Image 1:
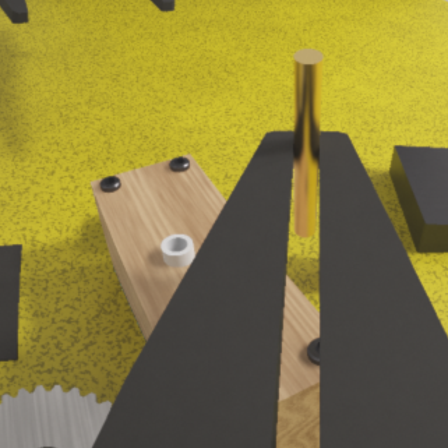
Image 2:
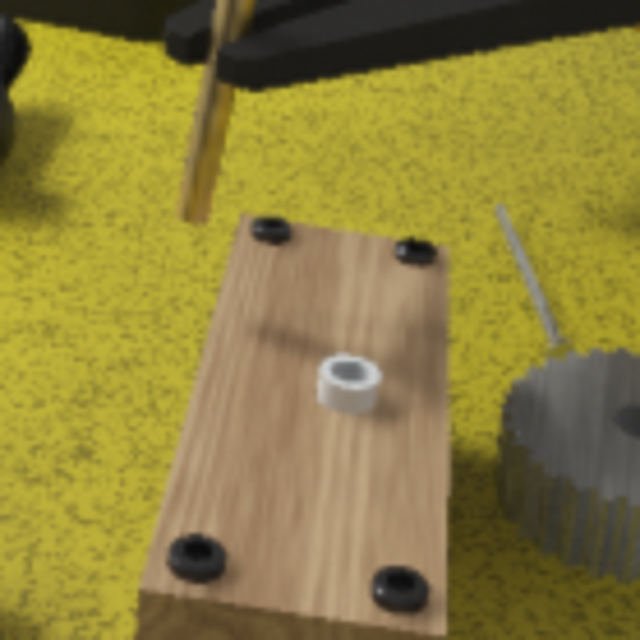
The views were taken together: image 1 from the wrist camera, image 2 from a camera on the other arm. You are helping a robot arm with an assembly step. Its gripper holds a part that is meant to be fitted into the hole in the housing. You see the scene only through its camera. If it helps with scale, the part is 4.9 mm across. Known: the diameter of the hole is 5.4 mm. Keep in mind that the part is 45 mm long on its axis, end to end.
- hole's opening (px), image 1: (176, 244)
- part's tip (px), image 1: (305, 229)
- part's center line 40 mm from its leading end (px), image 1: (307, 82)
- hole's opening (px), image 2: (350, 371)
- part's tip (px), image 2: (191, 217)
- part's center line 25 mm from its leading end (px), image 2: (228, 39)
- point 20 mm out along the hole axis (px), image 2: (373, 236)
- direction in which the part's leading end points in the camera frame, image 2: [-0.23, 0.88, 0.41]
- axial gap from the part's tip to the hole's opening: 8.8 mm
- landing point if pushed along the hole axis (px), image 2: (185, 273)
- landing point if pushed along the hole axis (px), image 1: (304, 257)
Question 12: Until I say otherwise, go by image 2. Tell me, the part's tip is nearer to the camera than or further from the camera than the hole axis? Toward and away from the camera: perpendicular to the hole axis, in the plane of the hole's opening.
further
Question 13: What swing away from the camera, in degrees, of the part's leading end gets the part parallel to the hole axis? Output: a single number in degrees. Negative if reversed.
9
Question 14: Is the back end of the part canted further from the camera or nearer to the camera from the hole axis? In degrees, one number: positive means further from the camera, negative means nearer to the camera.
9
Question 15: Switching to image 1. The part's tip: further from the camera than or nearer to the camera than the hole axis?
nearer
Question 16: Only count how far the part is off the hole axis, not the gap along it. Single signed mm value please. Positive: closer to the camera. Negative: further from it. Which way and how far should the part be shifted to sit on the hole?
-8.2
